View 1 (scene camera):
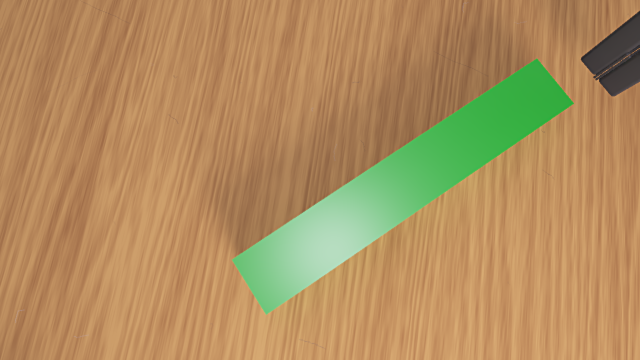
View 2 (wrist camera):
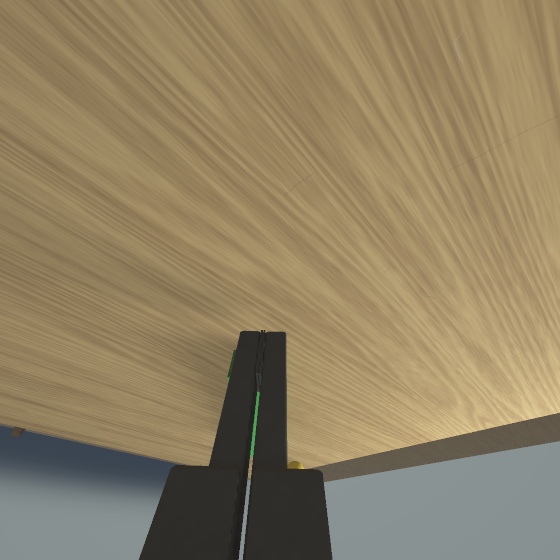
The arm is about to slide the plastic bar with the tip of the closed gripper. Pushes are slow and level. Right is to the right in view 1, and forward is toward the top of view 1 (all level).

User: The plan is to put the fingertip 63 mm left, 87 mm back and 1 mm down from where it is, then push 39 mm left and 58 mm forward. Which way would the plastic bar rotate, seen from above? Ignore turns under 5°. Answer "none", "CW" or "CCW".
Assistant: CCW
